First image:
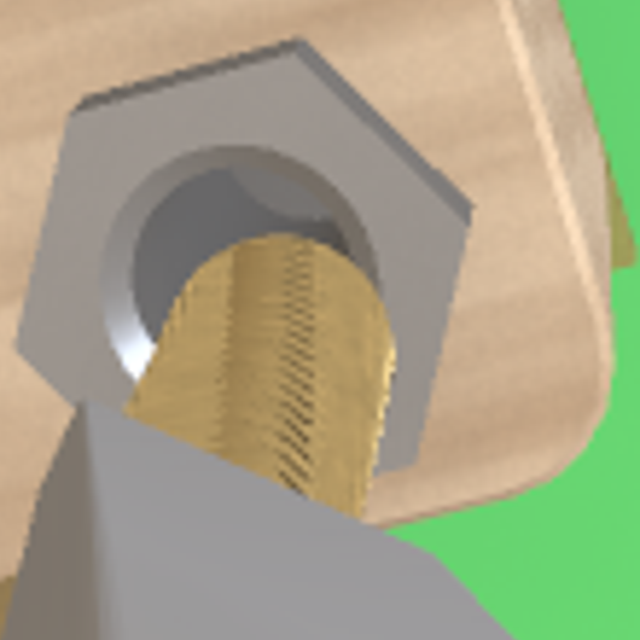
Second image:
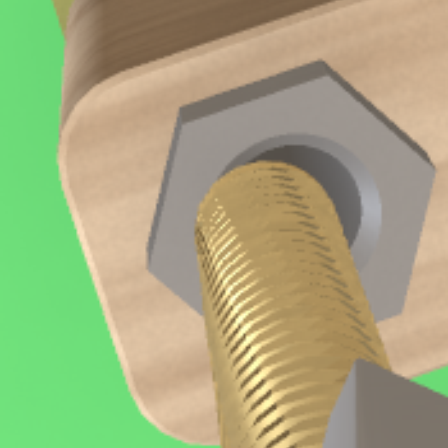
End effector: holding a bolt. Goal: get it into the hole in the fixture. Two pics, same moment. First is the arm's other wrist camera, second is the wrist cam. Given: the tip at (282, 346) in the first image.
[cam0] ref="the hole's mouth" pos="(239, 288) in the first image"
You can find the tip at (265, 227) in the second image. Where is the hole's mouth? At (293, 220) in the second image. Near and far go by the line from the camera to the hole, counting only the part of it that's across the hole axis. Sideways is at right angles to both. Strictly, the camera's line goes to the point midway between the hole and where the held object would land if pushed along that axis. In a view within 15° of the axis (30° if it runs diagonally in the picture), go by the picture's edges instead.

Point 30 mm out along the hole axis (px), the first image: (182, 417)
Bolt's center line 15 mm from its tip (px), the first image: (259, 413)
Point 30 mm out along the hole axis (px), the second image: (325, 332)
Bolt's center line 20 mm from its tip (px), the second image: (283, 302)
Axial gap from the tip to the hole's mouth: 6.9 mm
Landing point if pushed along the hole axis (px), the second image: (259, 205)
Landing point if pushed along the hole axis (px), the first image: (292, 318)

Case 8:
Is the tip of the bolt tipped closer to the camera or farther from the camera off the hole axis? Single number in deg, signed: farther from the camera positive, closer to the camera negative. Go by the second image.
0

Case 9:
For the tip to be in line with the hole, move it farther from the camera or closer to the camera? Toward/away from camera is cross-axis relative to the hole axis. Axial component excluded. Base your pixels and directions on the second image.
Farther

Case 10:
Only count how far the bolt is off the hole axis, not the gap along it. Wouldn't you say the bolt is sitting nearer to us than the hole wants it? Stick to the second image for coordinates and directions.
Yes

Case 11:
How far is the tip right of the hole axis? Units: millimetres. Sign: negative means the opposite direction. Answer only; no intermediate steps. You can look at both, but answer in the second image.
-3.3

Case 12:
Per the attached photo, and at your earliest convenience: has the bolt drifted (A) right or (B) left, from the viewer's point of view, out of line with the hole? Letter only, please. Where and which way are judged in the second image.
B
